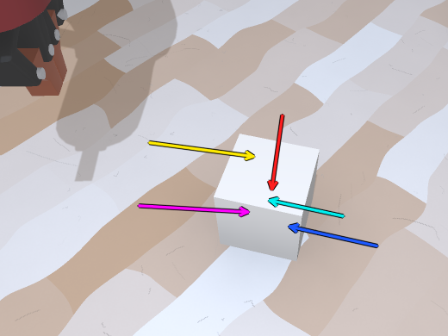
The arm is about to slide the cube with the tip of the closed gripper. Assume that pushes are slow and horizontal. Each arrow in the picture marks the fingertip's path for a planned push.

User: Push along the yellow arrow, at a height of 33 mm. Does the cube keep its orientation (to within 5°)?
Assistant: No.
